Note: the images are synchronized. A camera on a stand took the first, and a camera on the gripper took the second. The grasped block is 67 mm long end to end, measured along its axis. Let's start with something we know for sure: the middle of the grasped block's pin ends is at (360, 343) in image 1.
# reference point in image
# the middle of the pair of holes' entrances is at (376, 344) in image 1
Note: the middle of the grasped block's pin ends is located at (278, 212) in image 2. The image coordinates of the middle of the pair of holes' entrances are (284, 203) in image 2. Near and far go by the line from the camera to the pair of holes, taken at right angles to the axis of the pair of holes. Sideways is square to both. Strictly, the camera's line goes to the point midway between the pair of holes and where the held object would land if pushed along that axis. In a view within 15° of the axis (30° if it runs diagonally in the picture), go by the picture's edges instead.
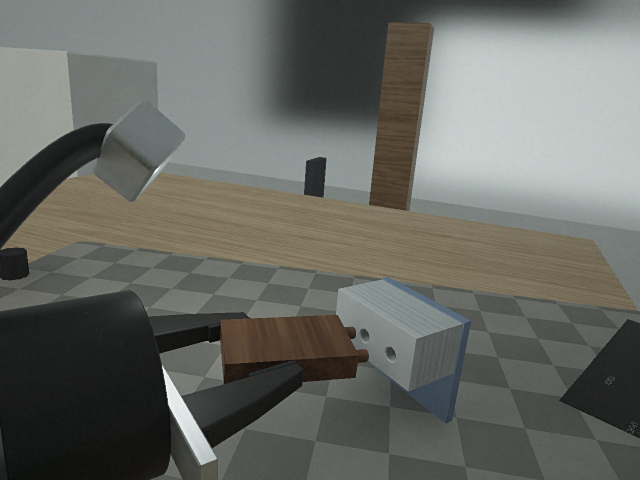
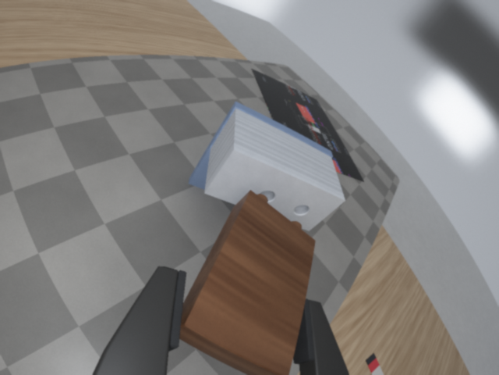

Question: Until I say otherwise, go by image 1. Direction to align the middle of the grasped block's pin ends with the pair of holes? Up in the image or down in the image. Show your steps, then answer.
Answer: Tip at (360, 343), pair of holes at (376, 344)
Gap along the axis ≈ 7.1 mm
Pushed straight in, it lands at (371, 340)
Its miss has a component of 6.0 px up in the image
Scale that way ≈ 2.05 px/mm
Offset = 6.0 / 2.05 = 2.9 mm
=> Down
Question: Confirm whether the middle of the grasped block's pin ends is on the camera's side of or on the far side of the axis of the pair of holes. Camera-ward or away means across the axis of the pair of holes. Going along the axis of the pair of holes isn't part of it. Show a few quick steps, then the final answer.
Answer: Image 1: tip at (360, 343), pair of holes at (376, 344)
Image 2: tip at (278, 212), pair of holes at (284, 203)
Let g be the gap along the axis, d the offset away from image 1's camera, and s the offset downward in image 1
s ≈ -2.9 mm
In image 1 it looks 7.6 mm out along the axis: 0.8 g + 0.61 d = 7.6
In image 2 it looks -3.2 mm across the axis (right is positive): -1.0 d - 0.04 s = -3.2
Solving: g = 7.0 mm, d = 3.3 mm
=> Far side
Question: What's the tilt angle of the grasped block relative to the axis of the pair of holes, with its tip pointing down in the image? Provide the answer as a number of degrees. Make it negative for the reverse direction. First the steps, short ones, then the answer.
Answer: Tip at (360, 343)
50 mm back along its center line: (260, 349)
If it were straight, that would be at (271, 370)
The difference has a component of 24.3 px up in the image
At about 2.25 px/mm, that's 24.3 / 2.25 = 10.8 mm
Its tail end leans asin(10.8 / 50) = 12° that way, so its tip points down in the image
=> +12
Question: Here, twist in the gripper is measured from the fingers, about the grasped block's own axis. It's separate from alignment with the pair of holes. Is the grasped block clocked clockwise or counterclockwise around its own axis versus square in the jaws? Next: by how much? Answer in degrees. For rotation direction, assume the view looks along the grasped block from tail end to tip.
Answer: 4° clockwise
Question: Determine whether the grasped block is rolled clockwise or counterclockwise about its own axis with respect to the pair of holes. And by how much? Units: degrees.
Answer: 4° clockwise
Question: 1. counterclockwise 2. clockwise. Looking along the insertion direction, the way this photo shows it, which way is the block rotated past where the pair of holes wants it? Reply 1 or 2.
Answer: 2
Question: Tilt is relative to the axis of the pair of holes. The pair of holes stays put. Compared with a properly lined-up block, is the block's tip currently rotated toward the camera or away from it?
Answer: The tip is rotated 15° toward the camera.
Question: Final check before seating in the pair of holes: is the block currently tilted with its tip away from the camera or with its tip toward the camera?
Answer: It is tilted with its tip 15° toward the camera.
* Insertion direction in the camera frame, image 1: [0.83, -0.11, 0.55]
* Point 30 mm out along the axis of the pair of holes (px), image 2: (291, 261)
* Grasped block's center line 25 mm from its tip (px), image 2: (265, 254)
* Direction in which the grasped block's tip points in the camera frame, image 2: [0.29, -0.56, 0.77]
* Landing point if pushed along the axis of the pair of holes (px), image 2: (277, 200)
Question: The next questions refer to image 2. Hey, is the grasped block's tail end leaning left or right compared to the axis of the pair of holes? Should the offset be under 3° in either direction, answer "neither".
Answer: Left
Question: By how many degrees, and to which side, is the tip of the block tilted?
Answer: 15° to the right
